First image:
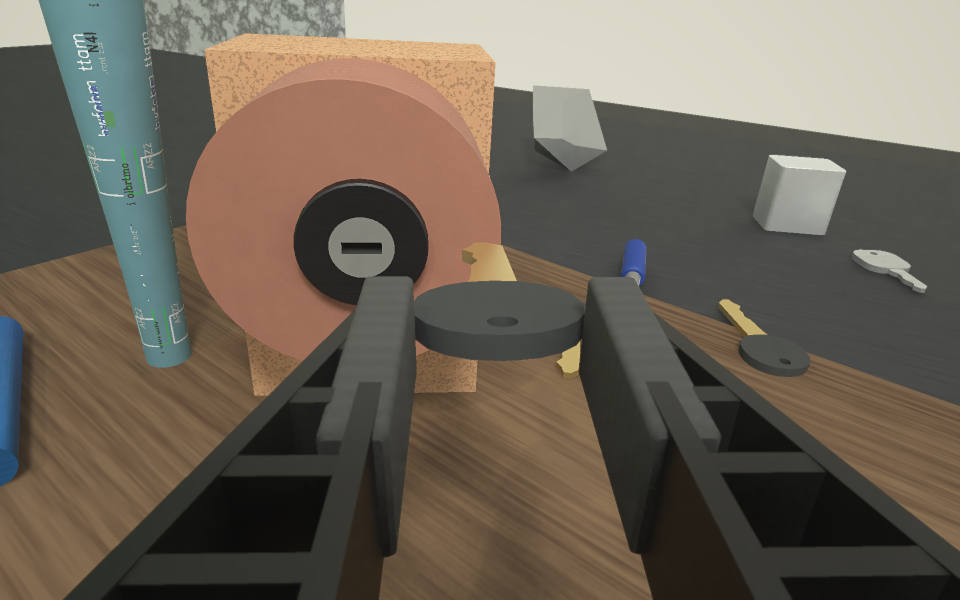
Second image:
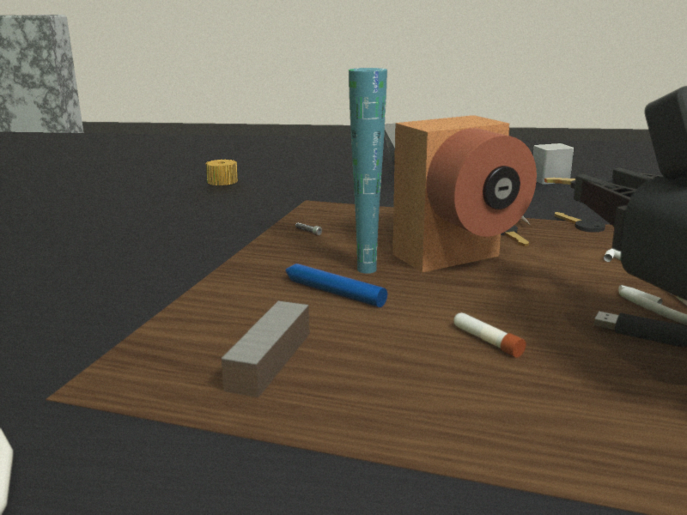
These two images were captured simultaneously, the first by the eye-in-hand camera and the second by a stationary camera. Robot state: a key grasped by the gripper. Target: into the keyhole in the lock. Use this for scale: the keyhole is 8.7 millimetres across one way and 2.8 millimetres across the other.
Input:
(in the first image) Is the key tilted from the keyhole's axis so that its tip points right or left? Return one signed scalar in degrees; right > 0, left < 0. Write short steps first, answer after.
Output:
Tip at (480, 248)
50 mm back along its center line: (503, 338)
If it were straight, that would be at (518, 399)
The difference has a component of 16.8 px left
At about 7.73 px/mm, that's 16.8 / 7.73 = 2.2 mm
Its back end leans asin(2.2 / 50) = 3° that way, so its tip points right
Answer: 3
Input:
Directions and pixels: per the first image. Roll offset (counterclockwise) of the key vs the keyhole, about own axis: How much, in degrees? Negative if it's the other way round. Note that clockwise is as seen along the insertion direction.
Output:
2
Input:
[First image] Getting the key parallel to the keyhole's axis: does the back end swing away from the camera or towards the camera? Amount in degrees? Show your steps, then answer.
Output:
If it were straight, the key would be seen about 24° from end-on
It's seen about 13° from end-on
Its back end leans 24 - 13 = 11° towards the camera, so its tip points away from the camera
Answer: 11° away
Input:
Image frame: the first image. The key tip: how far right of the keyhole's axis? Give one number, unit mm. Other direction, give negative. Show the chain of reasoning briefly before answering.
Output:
Tip at (480, 248), keyhole at (361, 248)
Gap along the axis ≈ 12.4 mm
Pushed straight in, it lands at (474, 225)
Its miss has a component of 113.5 px right
Scale that way ≈ 4.58 px/mm
Offset = 113.5 / 4.58 = 24.8 mm
Answer: 24.8
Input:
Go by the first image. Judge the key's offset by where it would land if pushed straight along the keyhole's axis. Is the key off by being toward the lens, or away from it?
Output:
Toward the lens, 4.7 mm.
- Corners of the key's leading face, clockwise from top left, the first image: (474, 242), (486, 242), (486, 254), (474, 254)
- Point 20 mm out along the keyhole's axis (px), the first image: (354, 289)
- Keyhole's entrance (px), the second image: (503, 188)
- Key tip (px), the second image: (545, 179)
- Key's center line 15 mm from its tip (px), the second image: (561, 181)
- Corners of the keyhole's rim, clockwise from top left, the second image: (498, 187), (508, 185), (508, 189), (498, 191)
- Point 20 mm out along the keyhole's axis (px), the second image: (523, 195)
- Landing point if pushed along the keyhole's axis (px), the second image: (532, 175)
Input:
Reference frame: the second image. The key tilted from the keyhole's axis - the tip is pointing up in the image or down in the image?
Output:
Down
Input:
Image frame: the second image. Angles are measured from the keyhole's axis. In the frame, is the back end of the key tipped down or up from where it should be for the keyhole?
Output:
up
